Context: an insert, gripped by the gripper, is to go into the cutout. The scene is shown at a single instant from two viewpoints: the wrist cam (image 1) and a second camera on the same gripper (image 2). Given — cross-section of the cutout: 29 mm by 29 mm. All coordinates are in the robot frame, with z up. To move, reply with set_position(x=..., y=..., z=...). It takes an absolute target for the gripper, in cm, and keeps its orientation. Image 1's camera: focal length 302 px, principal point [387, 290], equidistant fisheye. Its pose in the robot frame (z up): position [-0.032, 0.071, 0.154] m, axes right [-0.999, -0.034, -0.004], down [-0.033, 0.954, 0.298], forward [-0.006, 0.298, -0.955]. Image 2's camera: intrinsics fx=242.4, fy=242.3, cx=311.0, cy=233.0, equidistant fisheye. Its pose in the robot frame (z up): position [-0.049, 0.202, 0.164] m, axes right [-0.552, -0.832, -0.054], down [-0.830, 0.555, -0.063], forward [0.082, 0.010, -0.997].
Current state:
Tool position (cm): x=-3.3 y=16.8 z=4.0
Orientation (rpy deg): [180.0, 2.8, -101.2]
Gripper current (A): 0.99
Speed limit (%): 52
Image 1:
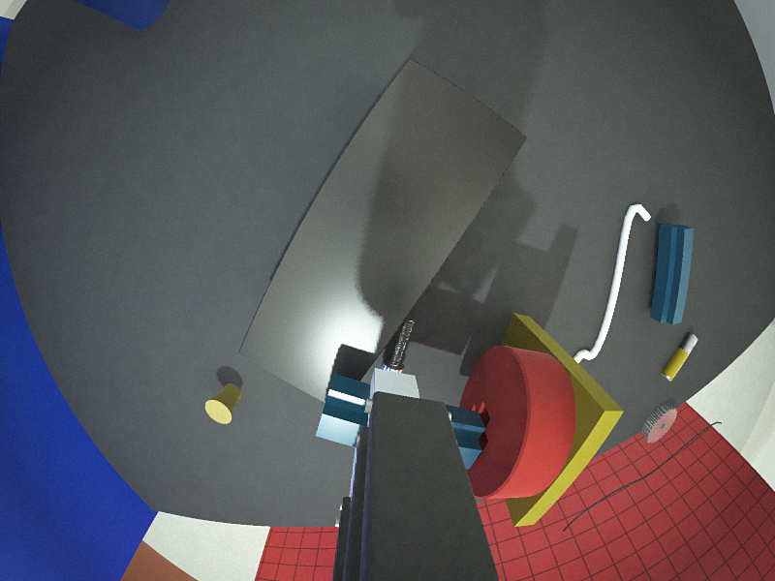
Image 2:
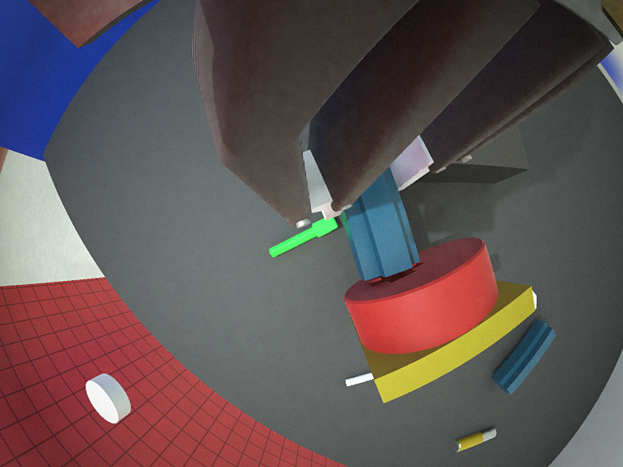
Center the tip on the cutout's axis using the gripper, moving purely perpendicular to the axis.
set_position(x=-3.4, y=16.5, z=3.6)

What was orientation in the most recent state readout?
[180.0, 2.8, -101.2]
